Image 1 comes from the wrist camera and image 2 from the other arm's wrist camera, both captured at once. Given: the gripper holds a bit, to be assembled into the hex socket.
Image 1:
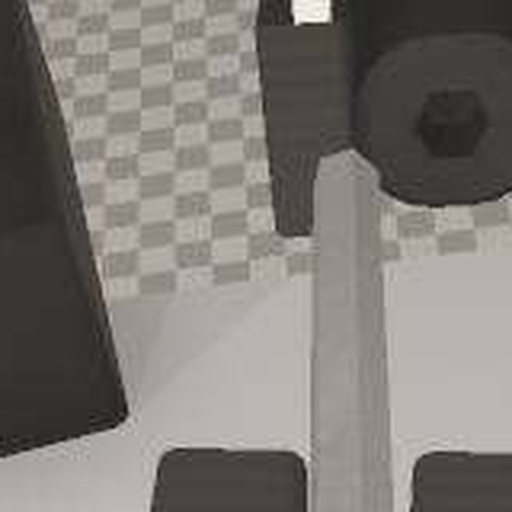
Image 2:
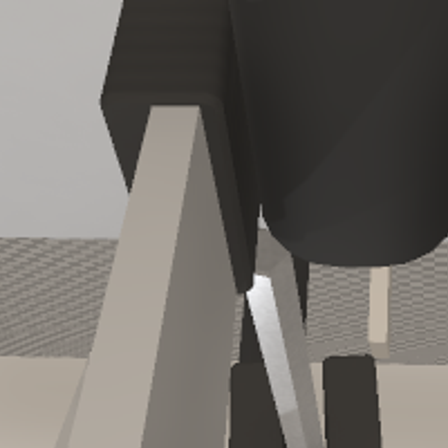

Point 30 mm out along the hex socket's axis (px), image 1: [464, 317]

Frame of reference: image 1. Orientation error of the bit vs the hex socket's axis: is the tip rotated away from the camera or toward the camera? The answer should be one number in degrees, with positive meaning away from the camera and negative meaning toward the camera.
0
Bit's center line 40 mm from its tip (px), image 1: [350, 469]
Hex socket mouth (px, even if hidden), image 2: [359, 200]
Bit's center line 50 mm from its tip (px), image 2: [300, 424]
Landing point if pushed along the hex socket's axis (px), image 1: [347, 131]

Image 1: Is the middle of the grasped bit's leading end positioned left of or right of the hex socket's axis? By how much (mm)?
Left, 10 mm

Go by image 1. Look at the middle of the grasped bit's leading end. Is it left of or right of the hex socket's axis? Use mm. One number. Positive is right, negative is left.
-10
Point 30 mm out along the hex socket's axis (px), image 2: [359, 336]
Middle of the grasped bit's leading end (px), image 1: [345, 179]
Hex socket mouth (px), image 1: [452, 130]
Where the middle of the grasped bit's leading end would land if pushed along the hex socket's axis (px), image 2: [255, 204]
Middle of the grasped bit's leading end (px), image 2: [262, 250]
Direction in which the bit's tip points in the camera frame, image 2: [-0.03, -0.61, -0.79]

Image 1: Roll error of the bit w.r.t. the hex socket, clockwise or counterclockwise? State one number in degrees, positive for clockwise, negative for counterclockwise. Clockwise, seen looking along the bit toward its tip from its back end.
-14

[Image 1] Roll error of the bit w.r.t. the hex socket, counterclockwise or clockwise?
Counterclockwise

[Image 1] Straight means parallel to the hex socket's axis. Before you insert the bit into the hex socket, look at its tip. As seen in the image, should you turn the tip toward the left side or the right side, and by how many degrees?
The right side, 2 degrees

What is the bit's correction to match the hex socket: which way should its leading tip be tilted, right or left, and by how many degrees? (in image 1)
Right, 2 degrees

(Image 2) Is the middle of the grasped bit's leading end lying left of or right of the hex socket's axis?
Left

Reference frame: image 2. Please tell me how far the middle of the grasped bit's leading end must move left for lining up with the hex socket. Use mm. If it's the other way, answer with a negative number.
-10
